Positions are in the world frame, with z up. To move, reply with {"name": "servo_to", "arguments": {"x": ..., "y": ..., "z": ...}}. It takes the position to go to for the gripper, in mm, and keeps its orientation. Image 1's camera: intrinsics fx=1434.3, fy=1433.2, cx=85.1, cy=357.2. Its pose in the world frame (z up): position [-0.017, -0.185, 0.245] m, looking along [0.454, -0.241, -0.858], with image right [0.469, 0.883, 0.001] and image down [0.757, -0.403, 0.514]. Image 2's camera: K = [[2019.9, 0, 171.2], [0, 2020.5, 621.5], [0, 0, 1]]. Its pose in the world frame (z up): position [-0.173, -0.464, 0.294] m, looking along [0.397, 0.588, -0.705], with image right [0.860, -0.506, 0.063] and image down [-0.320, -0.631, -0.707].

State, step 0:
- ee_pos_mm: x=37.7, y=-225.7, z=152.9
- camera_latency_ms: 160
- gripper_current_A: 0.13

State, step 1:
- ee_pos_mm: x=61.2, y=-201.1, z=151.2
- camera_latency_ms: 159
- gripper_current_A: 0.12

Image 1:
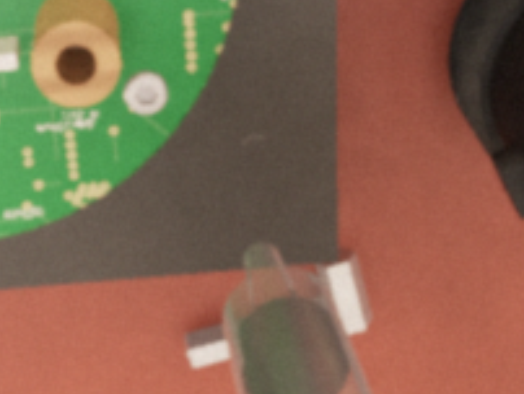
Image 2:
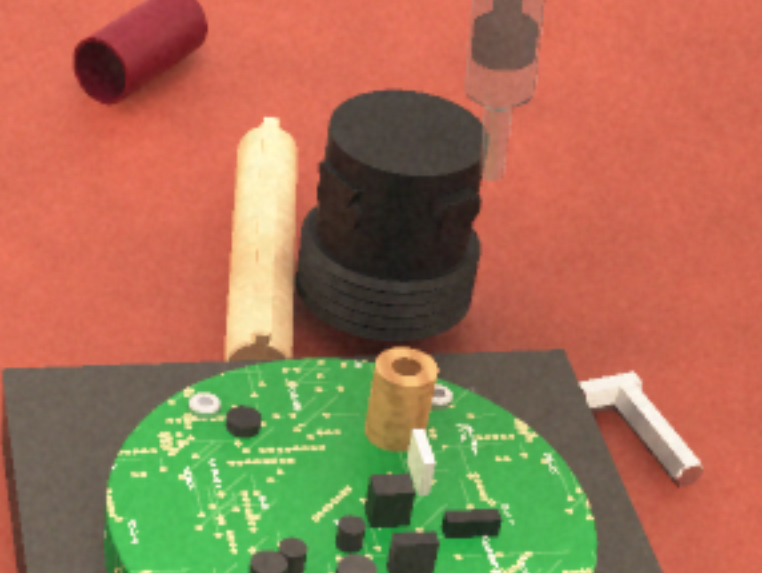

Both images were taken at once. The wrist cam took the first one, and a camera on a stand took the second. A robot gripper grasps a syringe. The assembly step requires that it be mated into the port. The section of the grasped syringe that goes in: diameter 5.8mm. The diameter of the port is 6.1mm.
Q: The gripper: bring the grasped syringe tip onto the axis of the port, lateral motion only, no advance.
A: {"name": "servo_to", "arguments": {"x": 35.8, "y": -215.0, "z": 151.2}}
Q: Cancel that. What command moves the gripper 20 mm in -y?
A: {"name": "servo_to", "arguments": {"x": 61.2, "y": -221.1, "z": 151.2}}
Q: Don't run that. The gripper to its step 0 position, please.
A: {"name": "servo_to", "arguments": {"x": 37.7, "y": -225.7, "z": 152.9}}
